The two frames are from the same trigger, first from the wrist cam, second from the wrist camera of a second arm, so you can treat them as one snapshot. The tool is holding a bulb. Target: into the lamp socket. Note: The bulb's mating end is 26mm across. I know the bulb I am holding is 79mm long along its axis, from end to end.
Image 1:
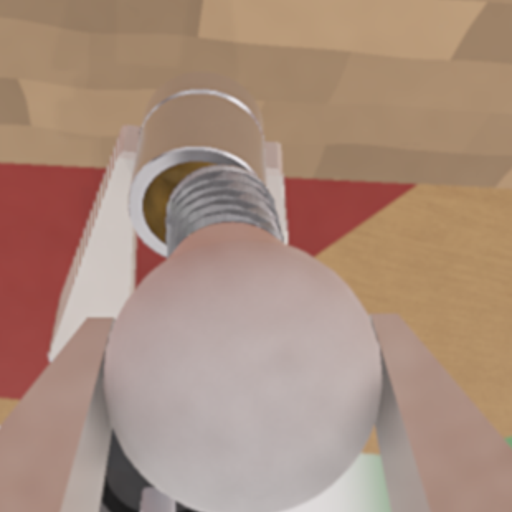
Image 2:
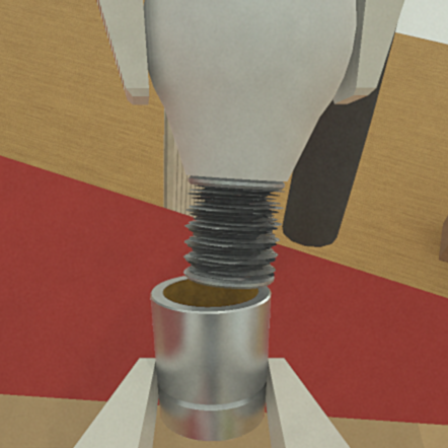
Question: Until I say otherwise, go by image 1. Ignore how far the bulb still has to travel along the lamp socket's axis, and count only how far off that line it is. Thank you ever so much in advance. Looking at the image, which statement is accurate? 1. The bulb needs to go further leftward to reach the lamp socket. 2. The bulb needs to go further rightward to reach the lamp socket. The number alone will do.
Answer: 1
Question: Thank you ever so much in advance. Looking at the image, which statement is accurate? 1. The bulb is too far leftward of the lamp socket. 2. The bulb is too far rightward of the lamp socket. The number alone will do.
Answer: 2
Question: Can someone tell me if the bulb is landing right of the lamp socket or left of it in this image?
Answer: It's landing right of it.
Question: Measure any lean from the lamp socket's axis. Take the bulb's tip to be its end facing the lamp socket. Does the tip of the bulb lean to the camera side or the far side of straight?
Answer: It leans to the far side, by 4°.
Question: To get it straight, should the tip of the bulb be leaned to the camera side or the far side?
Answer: Lean it 4° to the camera side.
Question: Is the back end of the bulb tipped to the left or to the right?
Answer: right
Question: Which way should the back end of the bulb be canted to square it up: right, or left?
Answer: It should be canted left.
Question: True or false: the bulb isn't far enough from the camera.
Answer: True
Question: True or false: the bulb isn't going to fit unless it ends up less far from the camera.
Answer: False
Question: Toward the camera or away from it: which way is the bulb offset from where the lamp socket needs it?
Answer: Toward
